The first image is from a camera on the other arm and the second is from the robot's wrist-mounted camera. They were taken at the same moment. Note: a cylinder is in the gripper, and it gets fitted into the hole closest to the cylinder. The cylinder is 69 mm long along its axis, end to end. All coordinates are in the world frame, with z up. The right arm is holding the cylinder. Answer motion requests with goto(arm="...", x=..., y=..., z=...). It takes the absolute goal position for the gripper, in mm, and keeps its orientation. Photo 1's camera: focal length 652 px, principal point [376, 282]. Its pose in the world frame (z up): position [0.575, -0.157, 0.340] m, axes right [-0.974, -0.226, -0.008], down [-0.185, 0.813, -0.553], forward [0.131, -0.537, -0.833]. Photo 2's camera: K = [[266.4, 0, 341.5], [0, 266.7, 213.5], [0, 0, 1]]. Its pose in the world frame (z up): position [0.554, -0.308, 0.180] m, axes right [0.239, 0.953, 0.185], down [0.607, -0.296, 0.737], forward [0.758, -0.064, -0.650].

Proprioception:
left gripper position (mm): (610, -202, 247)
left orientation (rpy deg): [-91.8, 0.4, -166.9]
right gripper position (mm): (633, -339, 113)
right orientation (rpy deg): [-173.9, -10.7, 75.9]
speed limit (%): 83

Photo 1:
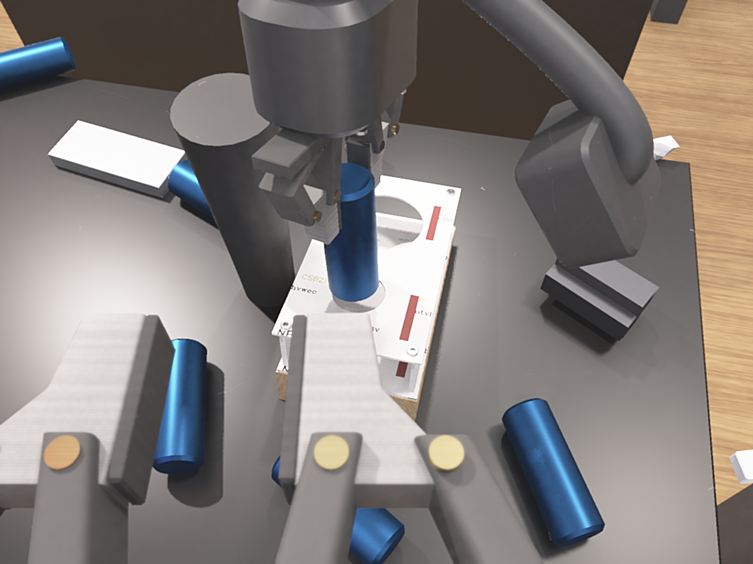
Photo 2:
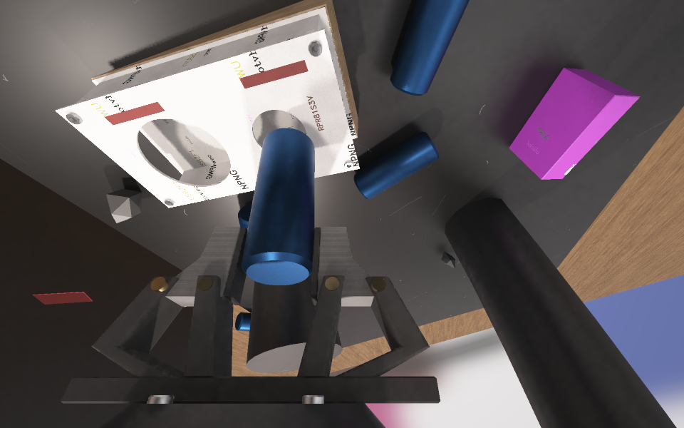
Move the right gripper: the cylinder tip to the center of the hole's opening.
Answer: goto(arm="right", x=632, y=-343, z=100)
